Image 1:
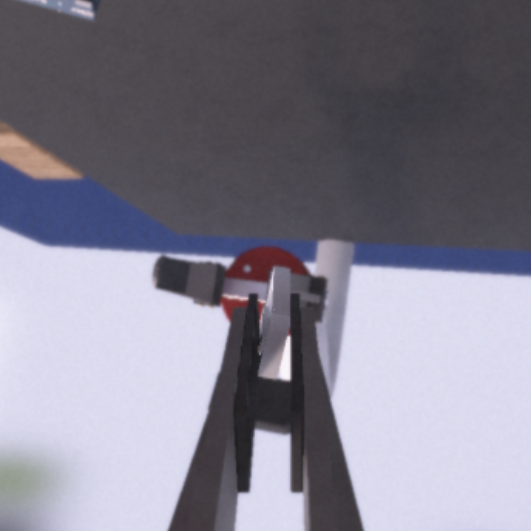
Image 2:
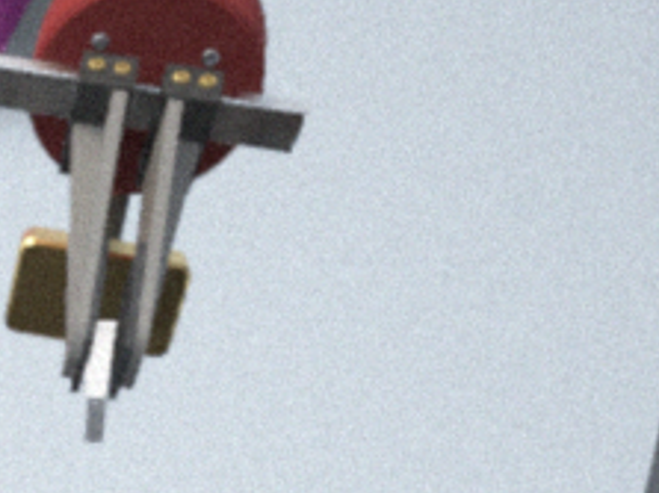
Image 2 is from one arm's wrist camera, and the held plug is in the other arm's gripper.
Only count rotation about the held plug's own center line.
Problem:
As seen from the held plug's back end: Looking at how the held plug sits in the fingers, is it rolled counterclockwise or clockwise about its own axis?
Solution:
clockwise
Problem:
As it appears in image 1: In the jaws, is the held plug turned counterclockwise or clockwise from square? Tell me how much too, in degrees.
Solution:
clockwise, 11°
